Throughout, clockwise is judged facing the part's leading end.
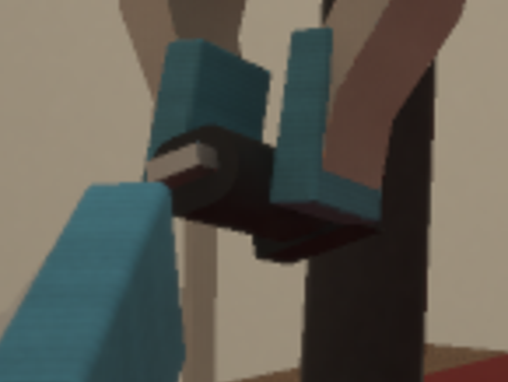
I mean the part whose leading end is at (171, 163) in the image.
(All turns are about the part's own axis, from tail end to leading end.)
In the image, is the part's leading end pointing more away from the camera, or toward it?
toward
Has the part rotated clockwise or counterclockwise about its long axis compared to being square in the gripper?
counterclockwise
